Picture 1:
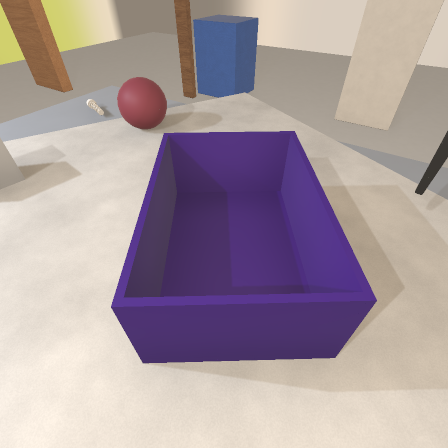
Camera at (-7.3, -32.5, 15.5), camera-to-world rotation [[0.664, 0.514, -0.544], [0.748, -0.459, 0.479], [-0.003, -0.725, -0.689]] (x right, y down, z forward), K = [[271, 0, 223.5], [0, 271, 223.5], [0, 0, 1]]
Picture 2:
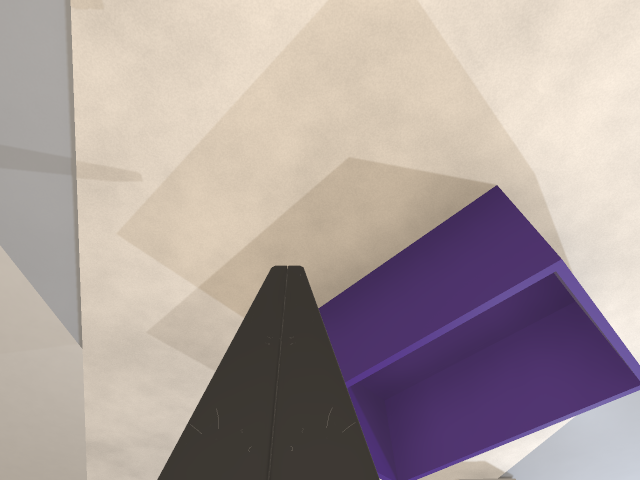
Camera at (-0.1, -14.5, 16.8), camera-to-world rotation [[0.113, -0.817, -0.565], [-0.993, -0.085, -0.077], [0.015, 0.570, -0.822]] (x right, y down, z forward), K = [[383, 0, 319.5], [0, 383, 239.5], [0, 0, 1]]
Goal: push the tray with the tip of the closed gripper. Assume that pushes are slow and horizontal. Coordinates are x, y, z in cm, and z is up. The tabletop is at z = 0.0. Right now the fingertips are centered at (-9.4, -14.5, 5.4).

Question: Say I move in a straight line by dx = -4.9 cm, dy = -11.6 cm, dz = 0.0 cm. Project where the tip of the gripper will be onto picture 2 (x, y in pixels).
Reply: (525, 368)

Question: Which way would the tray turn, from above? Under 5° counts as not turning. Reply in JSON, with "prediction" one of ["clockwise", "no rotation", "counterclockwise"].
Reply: {"prediction": "clockwise"}
